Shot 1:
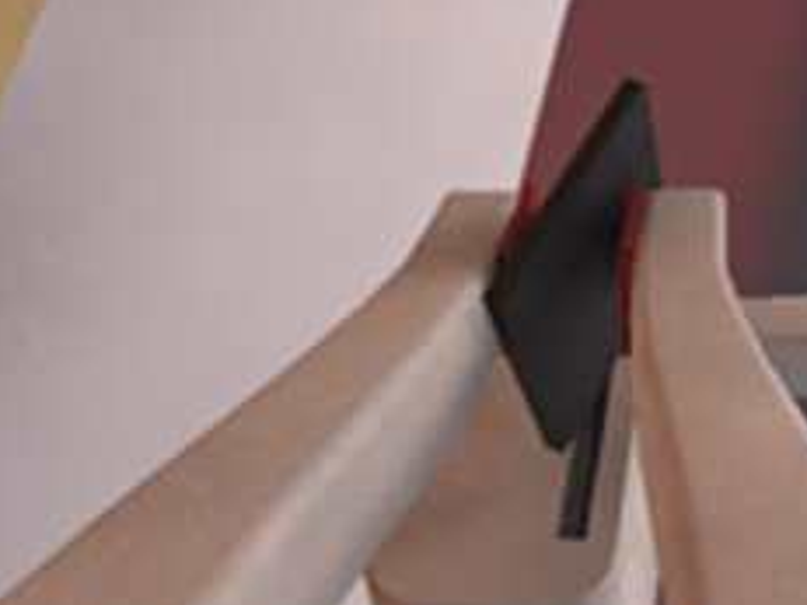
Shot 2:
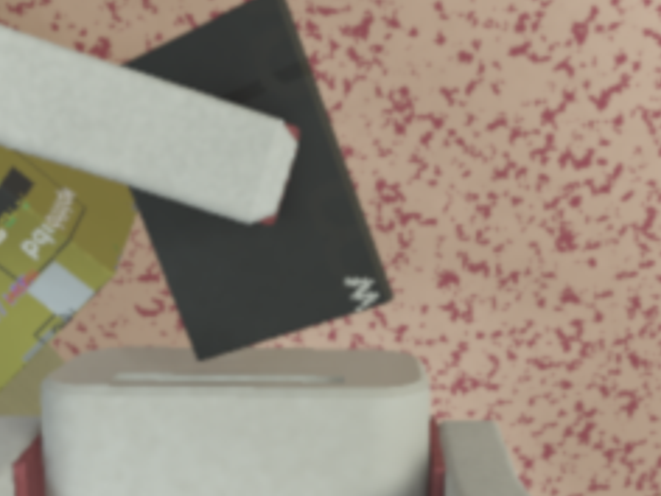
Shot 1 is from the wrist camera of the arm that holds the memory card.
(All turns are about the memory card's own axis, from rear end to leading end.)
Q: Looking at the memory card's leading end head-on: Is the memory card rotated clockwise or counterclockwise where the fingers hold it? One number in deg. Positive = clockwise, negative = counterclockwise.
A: -26.1

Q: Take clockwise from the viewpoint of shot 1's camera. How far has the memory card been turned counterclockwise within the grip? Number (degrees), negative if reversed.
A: -26.1
